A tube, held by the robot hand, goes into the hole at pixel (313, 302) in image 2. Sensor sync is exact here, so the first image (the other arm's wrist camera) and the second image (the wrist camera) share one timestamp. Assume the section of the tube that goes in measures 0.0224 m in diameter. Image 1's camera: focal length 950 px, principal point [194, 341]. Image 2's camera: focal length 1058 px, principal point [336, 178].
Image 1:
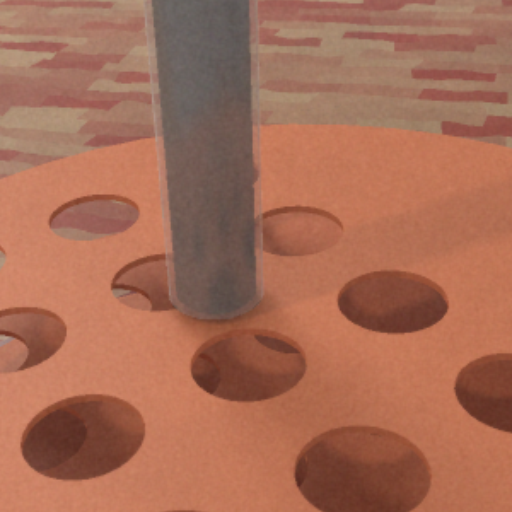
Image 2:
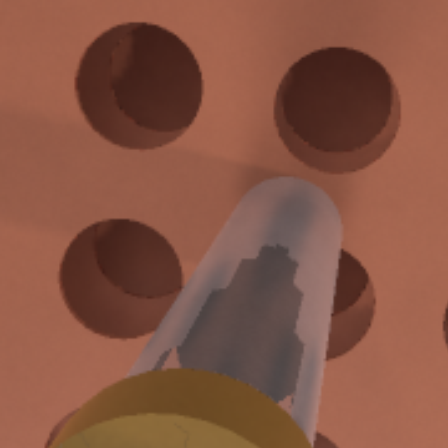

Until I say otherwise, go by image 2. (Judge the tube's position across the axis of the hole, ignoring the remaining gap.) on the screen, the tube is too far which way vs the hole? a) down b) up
b
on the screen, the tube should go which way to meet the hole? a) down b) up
a
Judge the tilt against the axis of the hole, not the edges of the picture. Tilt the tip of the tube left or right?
Left
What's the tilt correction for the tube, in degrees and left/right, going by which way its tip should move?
2.1° left
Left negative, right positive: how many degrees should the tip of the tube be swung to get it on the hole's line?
-2.1°
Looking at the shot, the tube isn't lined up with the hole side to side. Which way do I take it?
Right
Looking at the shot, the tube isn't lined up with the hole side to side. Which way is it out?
Left
